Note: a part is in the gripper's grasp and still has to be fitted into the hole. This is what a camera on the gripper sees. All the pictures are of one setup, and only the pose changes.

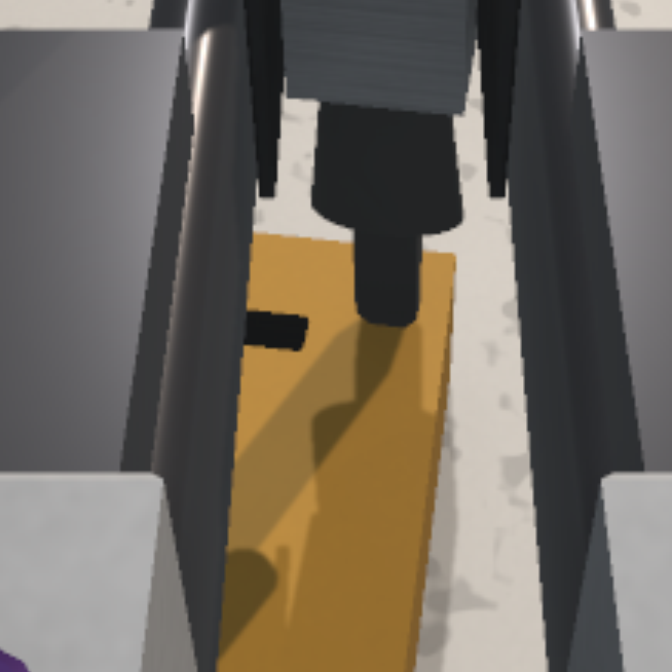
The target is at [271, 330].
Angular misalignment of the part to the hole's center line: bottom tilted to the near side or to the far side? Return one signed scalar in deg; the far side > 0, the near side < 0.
-2

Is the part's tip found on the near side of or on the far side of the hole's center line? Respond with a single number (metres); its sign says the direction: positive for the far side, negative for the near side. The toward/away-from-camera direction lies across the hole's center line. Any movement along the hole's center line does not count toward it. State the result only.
0.0004

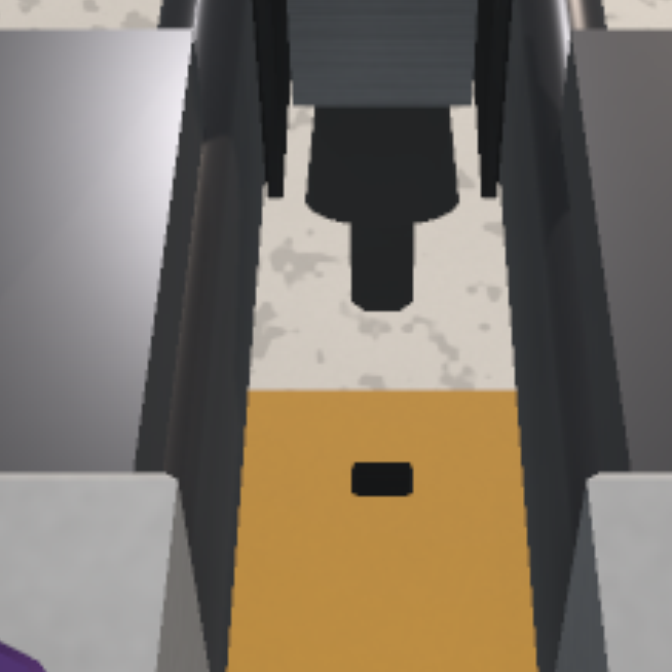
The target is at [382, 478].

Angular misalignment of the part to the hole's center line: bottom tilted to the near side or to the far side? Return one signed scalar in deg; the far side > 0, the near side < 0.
0

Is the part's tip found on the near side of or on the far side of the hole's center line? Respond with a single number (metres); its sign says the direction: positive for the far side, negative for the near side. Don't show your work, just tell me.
0.0000

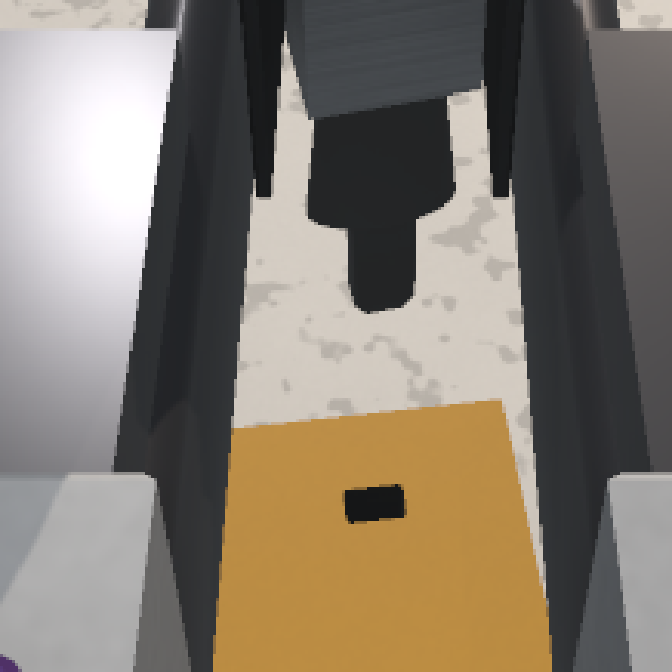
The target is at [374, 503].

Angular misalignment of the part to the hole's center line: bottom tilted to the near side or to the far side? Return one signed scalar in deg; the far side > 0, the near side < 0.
0

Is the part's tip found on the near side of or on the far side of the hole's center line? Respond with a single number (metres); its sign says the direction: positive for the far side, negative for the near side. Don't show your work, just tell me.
0.0009

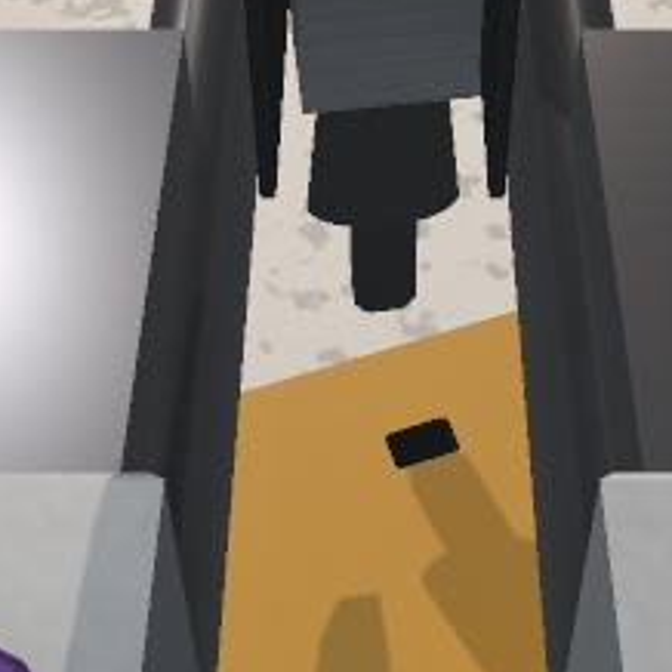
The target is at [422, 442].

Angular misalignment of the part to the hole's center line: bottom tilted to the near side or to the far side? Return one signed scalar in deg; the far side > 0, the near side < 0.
0

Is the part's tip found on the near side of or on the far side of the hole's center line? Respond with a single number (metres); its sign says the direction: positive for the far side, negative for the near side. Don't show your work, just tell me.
0.0054

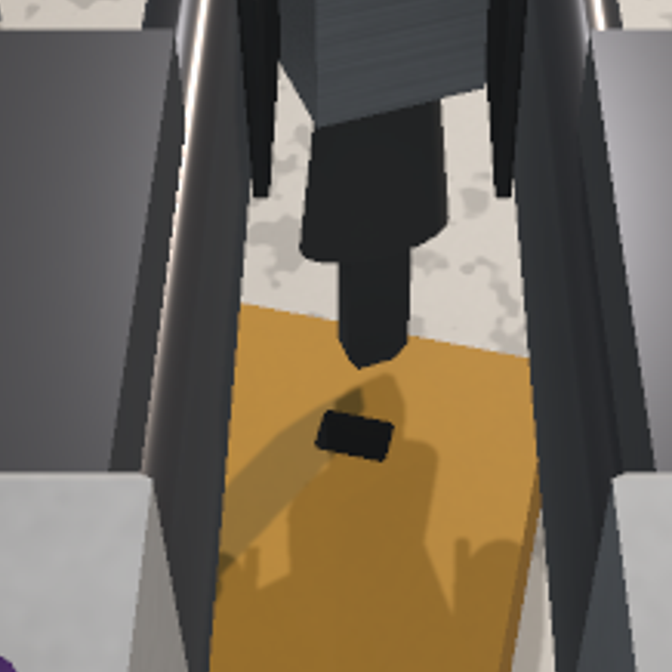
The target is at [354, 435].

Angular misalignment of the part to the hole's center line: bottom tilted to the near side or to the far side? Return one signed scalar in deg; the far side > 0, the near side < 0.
-10

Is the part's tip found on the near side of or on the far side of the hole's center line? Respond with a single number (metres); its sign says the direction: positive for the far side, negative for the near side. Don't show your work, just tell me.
0.0047

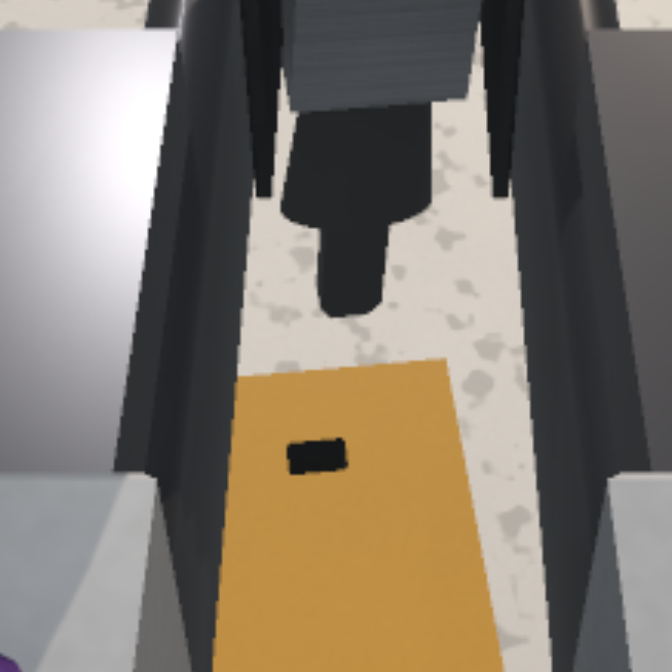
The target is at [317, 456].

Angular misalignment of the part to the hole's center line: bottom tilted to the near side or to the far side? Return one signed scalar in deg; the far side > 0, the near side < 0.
0

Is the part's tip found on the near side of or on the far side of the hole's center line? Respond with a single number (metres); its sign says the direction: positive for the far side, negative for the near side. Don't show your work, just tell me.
-0.0031

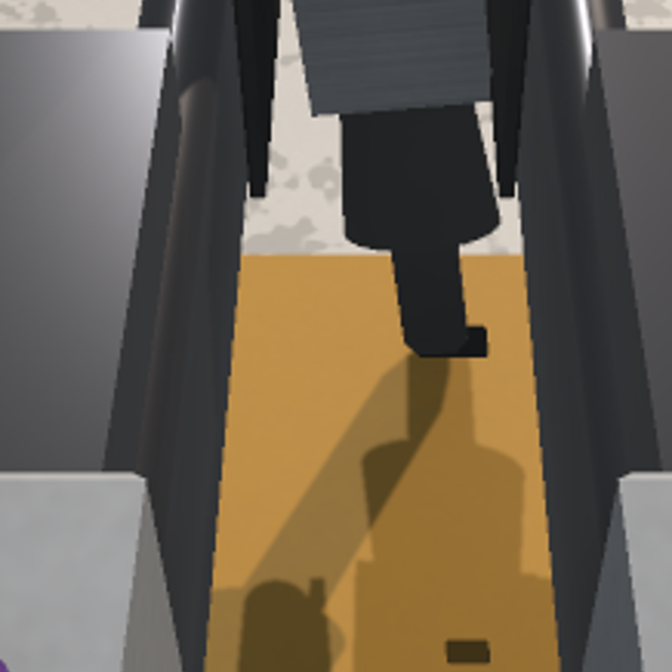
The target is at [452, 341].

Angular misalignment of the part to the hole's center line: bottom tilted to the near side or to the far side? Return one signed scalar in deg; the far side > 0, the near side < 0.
1

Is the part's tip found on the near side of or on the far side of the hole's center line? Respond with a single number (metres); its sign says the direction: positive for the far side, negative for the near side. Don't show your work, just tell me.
-0.0009

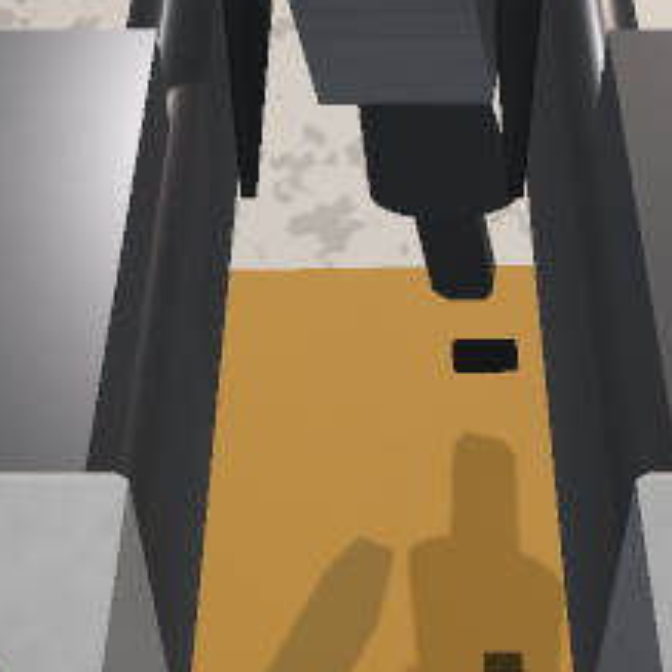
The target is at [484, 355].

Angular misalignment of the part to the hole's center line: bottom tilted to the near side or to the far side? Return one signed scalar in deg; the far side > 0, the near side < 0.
1

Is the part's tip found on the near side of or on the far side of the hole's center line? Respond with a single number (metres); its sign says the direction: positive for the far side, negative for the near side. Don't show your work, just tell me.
-0.0005
